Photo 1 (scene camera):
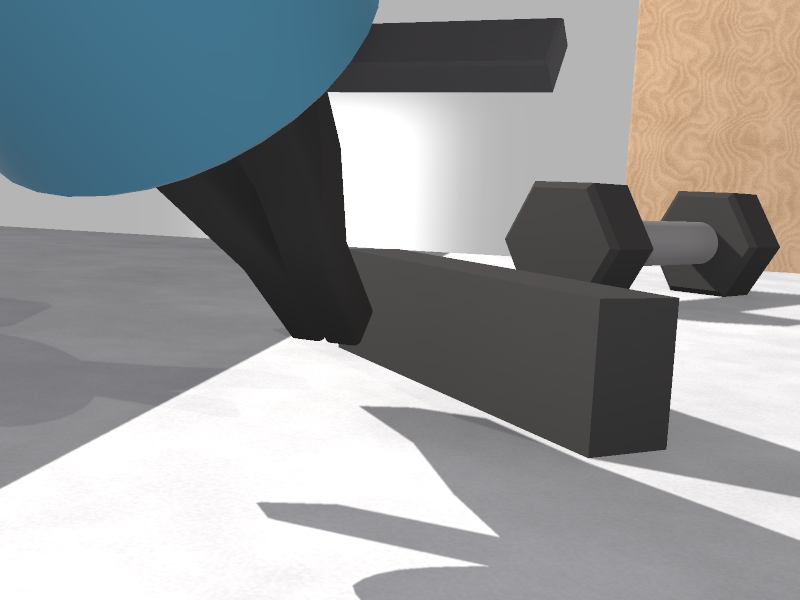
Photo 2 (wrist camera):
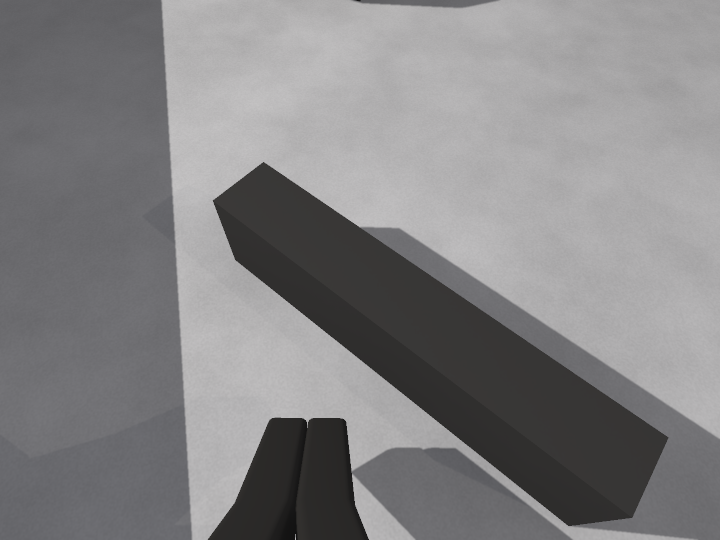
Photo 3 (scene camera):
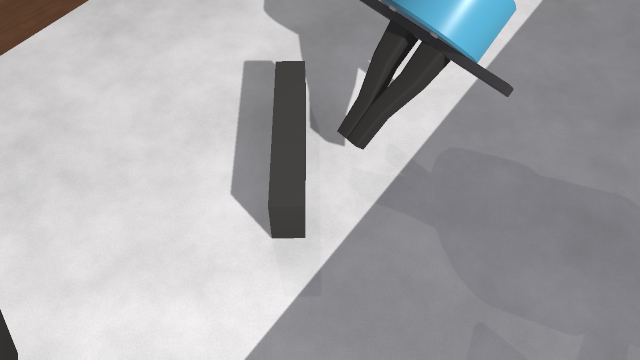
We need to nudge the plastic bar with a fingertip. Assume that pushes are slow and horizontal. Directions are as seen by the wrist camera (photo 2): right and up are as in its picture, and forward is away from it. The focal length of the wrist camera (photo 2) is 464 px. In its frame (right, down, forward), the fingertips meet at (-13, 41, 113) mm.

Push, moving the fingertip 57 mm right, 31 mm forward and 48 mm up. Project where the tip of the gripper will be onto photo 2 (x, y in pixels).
(502, 247)

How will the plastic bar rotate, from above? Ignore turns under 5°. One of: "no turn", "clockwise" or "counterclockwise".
counterclockwise
